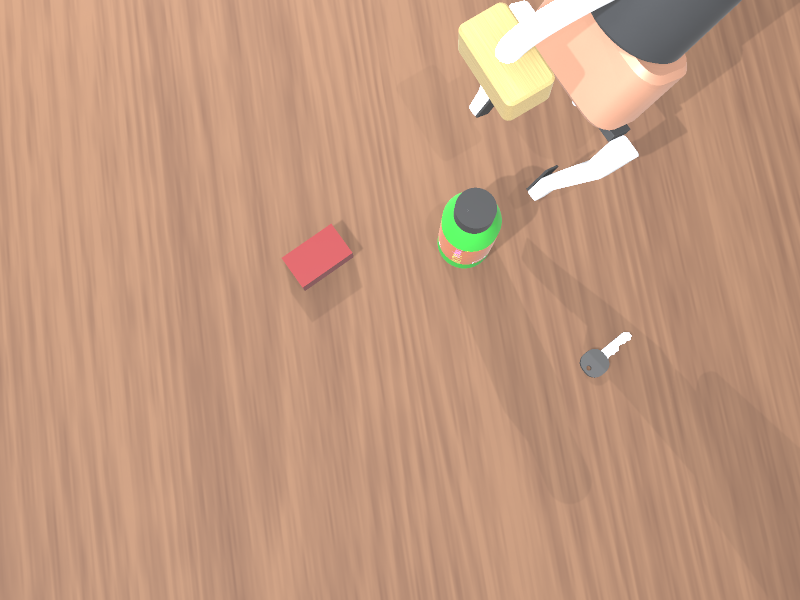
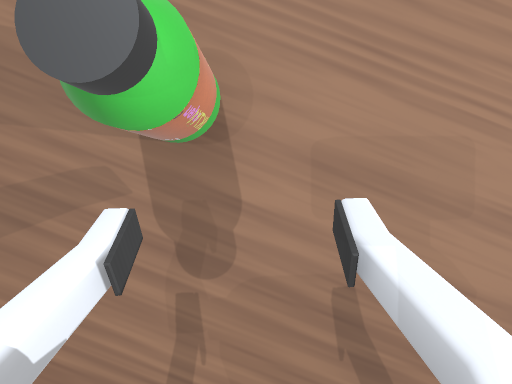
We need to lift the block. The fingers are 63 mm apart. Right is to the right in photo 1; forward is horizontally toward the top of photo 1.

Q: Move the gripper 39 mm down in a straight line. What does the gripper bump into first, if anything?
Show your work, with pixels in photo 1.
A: Path of the gripper's tip: [506, 151] to [499, 169]
Height above the table: 59 mm to 19 mm
Nothing is in the way.
Answer: Nothing
